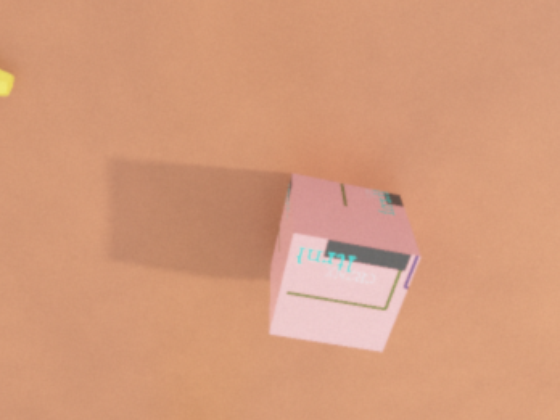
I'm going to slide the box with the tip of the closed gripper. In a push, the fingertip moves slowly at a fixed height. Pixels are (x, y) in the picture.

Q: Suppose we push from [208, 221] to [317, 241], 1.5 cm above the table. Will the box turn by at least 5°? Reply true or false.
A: false
